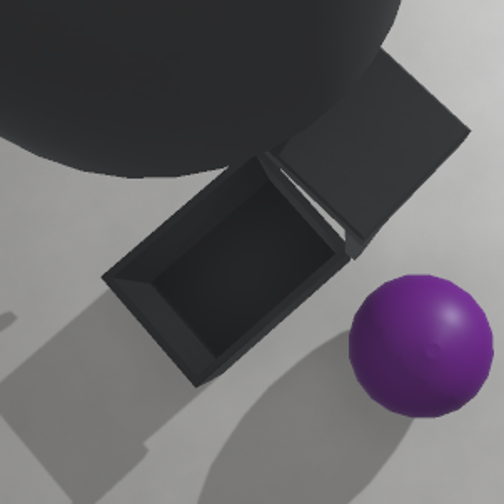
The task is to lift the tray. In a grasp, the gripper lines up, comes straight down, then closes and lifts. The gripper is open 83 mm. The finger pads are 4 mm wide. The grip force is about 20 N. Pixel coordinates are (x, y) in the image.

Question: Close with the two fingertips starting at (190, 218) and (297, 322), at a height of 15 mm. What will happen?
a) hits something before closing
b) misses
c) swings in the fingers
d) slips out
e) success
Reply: e
